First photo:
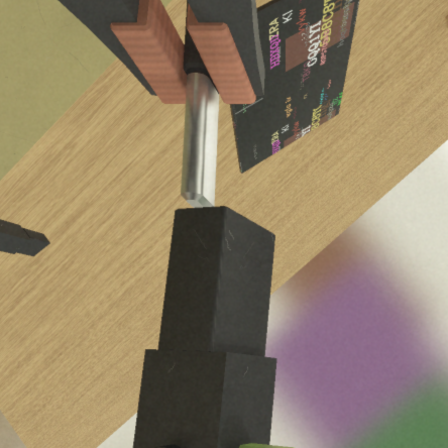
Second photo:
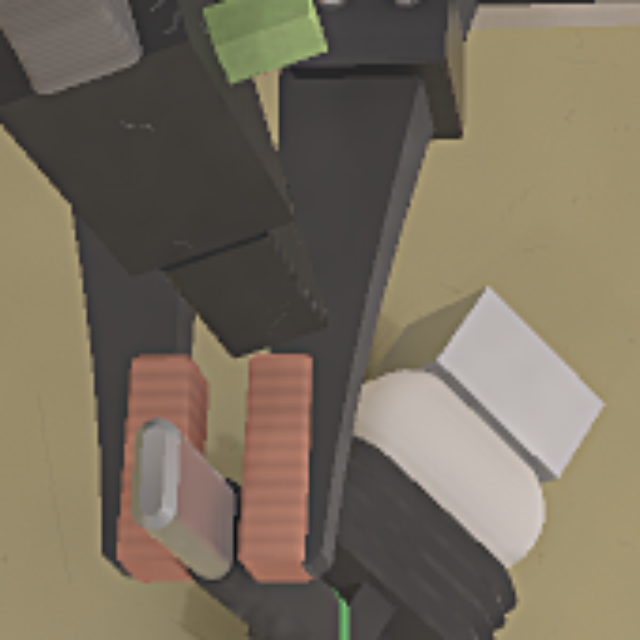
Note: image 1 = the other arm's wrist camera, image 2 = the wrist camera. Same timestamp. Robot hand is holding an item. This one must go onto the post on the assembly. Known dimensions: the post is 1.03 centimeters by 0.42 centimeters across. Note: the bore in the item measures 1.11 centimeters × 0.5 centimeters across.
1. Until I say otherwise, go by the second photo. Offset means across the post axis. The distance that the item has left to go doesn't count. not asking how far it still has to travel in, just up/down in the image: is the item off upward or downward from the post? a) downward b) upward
b
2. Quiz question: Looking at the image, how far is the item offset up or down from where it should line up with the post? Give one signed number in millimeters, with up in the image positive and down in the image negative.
+16.2 mm
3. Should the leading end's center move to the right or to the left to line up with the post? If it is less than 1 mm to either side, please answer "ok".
left
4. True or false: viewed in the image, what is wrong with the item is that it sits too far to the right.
True
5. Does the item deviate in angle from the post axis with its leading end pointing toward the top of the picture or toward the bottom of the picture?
down
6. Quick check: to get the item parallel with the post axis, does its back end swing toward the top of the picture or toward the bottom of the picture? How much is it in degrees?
down, 2°
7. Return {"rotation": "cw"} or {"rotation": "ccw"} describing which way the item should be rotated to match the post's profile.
{"rotation": "cw"}
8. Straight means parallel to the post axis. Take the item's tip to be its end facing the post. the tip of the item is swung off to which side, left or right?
right
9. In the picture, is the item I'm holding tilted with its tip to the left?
No
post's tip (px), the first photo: (197, 206)
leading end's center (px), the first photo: (228, 222)
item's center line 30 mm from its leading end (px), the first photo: (208, 417)
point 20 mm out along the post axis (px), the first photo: (192, 311)
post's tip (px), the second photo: (152, 470)
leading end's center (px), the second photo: (258, 267)
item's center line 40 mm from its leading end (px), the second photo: (109, 49)
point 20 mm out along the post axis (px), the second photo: (88, 408)
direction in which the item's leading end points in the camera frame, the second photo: [0.12, 0.26, 0.96]
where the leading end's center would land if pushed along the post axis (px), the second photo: (275, 296)
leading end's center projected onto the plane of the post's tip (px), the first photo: (230, 176)
